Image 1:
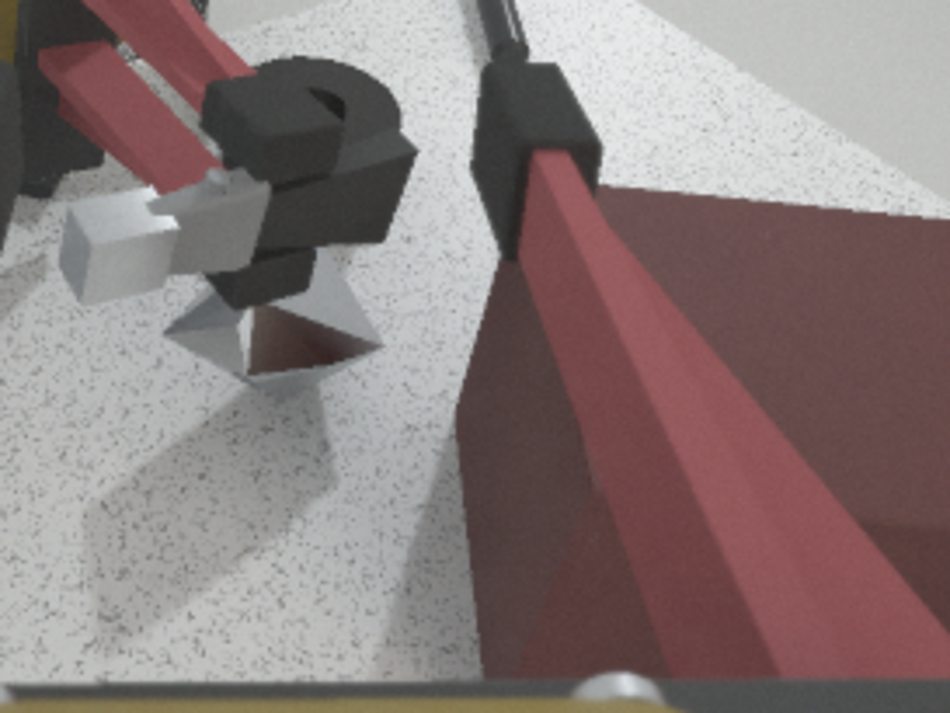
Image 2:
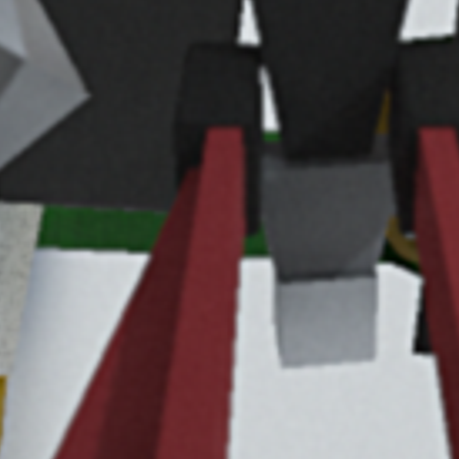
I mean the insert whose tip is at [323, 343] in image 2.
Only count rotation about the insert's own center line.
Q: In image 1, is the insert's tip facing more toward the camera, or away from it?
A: Toward
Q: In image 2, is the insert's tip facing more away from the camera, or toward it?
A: Away
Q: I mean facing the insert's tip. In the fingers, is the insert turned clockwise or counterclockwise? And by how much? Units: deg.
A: Clockwise, 6.9 degrees
